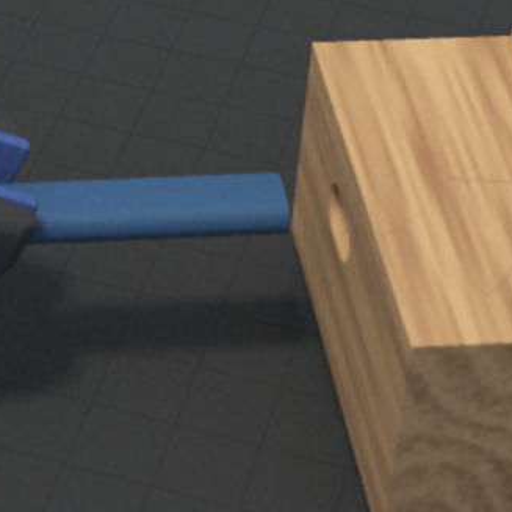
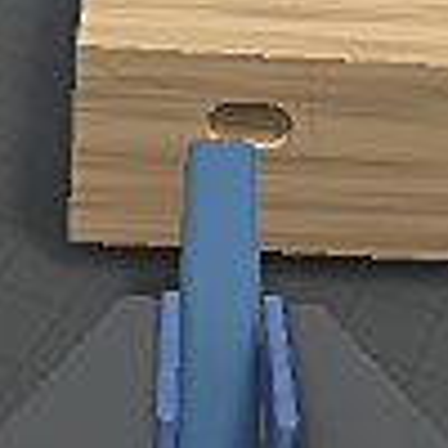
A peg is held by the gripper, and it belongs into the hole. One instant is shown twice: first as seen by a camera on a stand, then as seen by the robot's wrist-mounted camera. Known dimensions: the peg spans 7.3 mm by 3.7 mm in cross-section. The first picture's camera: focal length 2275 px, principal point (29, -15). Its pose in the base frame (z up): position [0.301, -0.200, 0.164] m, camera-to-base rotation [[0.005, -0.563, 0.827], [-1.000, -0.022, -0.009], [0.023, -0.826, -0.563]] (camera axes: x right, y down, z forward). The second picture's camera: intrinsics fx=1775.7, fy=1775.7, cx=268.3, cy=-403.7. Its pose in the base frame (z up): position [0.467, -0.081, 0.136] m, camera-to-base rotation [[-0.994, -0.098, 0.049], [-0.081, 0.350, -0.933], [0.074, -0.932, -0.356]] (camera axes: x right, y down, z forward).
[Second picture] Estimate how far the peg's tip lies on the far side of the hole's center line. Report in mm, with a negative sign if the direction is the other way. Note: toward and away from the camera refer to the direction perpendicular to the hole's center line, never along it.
-0.5
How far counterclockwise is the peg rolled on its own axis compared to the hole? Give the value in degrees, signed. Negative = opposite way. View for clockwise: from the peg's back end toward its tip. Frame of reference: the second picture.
0.0
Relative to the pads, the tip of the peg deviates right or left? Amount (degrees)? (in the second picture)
Left, 0.1 degrees
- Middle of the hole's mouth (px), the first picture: (339, 221)
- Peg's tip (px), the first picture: (282, 203)
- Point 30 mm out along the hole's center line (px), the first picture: (34, 234)
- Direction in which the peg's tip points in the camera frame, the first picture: [1.00, -0.03, 0.08]
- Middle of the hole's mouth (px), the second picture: (249, 125)
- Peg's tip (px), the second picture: (221, 154)
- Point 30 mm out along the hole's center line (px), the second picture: (249, 344)
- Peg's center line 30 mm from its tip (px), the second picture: (217, 386)
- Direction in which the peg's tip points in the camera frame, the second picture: [-0.01, -0.36, 0.93]
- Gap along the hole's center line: 5.2 mm
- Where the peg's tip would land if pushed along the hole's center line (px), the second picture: (222, 121)
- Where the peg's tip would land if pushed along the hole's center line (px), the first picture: (333, 200)
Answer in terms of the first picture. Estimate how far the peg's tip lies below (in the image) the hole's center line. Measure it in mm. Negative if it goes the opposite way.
-2.1
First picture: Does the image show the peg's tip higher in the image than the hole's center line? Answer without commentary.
Yes
